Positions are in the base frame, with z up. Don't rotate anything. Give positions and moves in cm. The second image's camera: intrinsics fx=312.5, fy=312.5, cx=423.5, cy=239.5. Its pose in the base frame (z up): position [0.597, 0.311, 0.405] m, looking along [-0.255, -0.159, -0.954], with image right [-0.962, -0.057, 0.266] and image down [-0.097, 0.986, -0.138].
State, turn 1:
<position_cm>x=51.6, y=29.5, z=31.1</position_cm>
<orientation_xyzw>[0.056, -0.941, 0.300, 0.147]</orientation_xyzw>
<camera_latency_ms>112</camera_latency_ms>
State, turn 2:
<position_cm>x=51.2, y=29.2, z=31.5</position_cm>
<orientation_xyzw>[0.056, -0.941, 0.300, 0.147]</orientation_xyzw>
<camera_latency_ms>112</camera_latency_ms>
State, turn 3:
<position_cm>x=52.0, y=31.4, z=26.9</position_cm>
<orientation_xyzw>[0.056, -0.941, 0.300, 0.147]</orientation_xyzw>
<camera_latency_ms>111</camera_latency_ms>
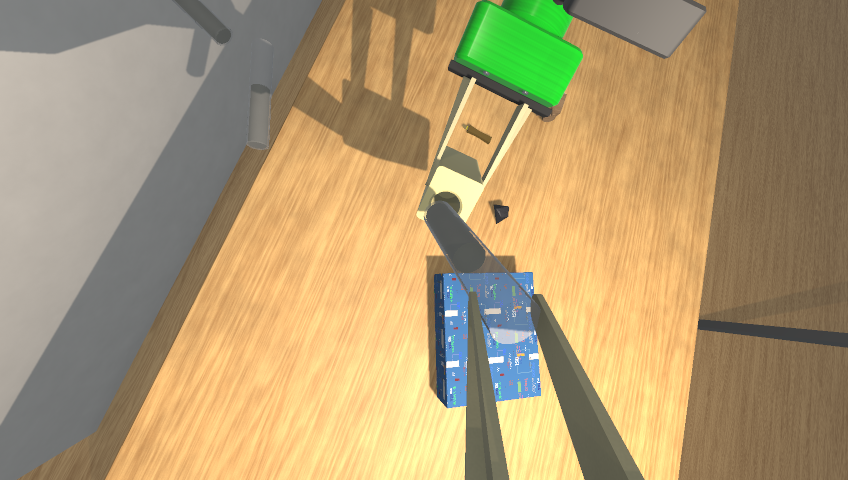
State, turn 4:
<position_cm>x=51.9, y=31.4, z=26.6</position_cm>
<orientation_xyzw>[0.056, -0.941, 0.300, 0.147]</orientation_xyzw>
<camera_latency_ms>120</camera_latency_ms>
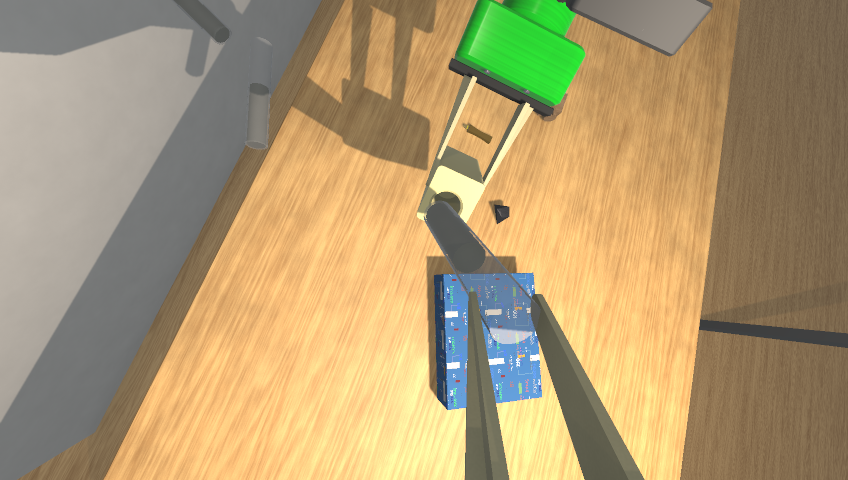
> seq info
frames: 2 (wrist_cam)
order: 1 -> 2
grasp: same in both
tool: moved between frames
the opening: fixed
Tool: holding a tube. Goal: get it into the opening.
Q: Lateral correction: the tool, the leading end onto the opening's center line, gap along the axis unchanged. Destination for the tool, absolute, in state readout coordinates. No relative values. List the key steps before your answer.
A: Now at x=51.9, y=31.4, z=26.6
Move by x=-0.5, y=0.0, z=0.2
x: 51.9 - 0.5 = 51.4
y: 31.4 + 0.0 = 31.4
z: 26.6 + 0.2 = 26.8
Answer: x=51.4, y=31.4, z=26.8
